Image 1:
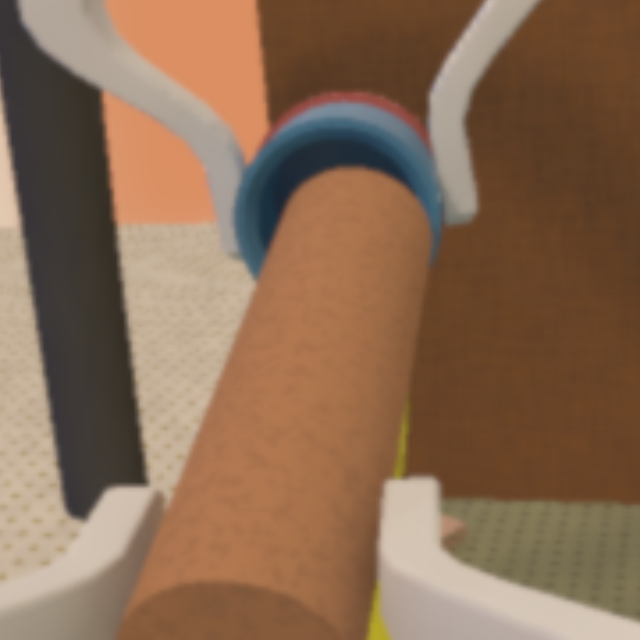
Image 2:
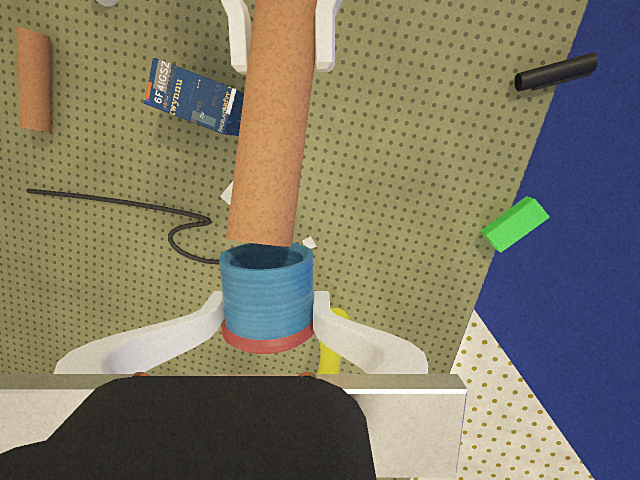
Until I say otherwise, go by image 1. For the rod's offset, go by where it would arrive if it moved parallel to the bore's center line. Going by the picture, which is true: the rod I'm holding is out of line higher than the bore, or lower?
lower

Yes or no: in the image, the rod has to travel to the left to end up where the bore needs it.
Yes

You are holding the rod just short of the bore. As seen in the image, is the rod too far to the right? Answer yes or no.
Yes

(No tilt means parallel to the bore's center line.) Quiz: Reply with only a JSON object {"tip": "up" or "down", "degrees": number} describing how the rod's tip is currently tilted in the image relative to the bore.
{"tip": "up", "degrees": 16.9}

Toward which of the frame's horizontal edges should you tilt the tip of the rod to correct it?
Toward the bottom edge

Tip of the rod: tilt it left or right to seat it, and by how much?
Left by 4.6°

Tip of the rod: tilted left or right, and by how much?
Right by 4.6°
